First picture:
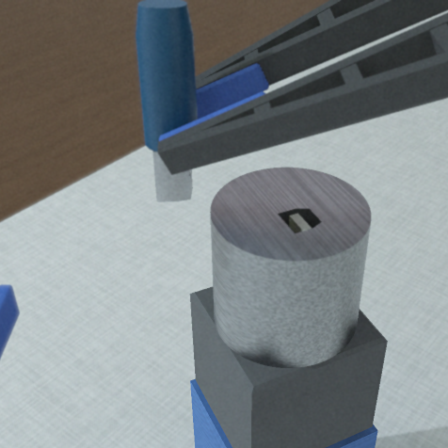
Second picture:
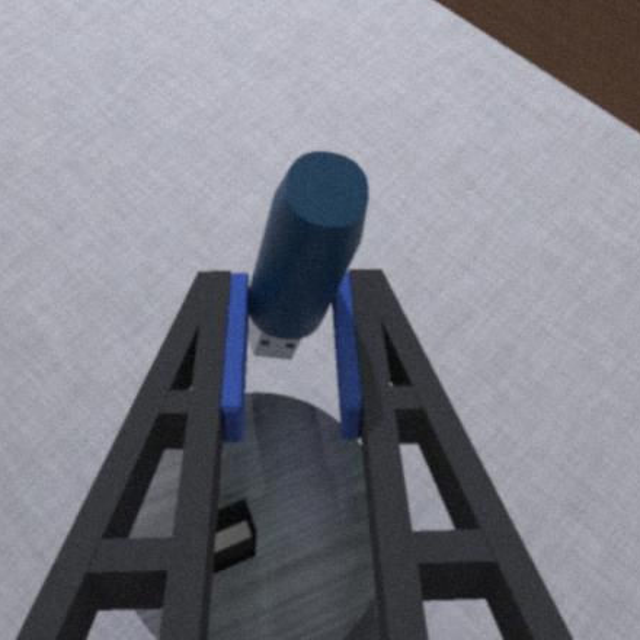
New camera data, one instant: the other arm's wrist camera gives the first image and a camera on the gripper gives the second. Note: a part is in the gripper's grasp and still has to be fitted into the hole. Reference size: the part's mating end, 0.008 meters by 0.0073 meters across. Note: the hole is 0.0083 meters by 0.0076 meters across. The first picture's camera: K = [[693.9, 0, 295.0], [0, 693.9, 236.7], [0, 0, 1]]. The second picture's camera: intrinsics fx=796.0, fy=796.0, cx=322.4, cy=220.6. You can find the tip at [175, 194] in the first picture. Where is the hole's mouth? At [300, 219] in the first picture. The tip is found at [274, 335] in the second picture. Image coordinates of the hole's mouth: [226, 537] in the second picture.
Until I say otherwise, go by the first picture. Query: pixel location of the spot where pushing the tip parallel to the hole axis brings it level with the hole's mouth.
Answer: [176, 207]
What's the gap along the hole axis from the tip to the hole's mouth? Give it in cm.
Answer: 0.35 cm
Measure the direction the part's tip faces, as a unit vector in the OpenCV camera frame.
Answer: [-0.02, 0.87, 0.48]
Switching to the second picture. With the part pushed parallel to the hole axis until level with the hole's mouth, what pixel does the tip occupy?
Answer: [274, 344]
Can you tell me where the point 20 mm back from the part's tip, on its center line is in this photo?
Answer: [295, 276]
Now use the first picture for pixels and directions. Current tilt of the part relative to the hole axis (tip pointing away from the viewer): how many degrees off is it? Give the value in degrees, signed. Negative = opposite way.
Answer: -8.7
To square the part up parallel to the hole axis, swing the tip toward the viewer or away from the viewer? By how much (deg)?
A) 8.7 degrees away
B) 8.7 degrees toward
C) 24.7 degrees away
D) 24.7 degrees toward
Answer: A
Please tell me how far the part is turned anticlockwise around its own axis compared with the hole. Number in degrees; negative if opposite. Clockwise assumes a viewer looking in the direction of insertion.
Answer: -25.5
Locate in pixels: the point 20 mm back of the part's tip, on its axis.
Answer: [169, 108]
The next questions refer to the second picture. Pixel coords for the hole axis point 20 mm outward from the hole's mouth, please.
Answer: [214, 509]
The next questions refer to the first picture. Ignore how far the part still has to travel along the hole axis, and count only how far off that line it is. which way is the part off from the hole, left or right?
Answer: left
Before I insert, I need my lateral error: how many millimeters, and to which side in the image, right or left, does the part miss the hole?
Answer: 27.9 mm, left
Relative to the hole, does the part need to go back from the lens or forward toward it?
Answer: Forward toward the lens, 4.7 mm.
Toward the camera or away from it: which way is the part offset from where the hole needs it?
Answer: Away
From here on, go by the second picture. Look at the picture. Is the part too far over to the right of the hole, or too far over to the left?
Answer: right
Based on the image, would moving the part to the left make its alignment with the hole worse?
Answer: No
